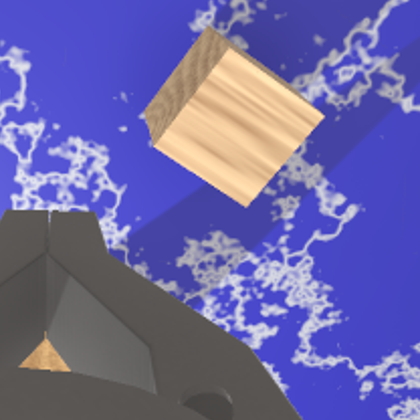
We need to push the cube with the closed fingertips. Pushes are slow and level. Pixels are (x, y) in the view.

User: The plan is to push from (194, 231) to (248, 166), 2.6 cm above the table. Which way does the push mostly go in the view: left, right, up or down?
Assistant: up

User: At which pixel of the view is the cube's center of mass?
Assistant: (226, 113)

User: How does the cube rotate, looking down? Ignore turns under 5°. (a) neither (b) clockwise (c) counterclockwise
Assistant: c
